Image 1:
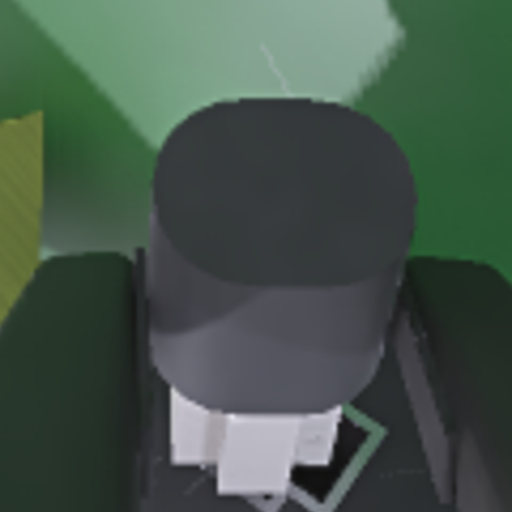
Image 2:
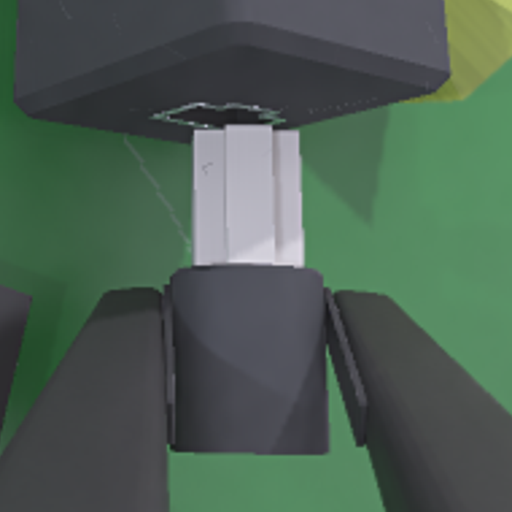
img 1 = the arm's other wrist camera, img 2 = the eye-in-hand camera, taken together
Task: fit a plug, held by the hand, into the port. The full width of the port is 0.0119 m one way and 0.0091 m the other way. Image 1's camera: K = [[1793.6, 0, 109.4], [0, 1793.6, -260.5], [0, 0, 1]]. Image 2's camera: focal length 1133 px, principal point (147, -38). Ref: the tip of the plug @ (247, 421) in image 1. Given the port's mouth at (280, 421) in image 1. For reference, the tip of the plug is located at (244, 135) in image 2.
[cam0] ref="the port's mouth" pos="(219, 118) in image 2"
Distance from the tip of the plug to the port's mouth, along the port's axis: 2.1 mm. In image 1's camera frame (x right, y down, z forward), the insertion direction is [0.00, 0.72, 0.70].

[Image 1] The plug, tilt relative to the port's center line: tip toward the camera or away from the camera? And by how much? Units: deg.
Away, 0.3 degrees

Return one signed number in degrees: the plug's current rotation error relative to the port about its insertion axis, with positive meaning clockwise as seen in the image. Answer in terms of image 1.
-37.0

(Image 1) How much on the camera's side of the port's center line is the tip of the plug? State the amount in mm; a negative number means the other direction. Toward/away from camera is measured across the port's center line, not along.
1.5

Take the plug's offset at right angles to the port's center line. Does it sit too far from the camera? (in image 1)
No.

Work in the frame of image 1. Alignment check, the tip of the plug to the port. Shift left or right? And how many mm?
Right, 2.5 mm
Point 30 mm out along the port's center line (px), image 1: (313, 214)
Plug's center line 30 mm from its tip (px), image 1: (280, 213)
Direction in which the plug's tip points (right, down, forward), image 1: [-0.02, 0.71, 0.70]
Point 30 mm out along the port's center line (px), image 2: (225, 398)
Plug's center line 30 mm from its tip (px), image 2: (249, 420)
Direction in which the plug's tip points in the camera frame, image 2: [0.01, -0.93, 0.36]
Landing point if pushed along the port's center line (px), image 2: (243, 116)
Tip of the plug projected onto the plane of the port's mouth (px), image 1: (246, 433)
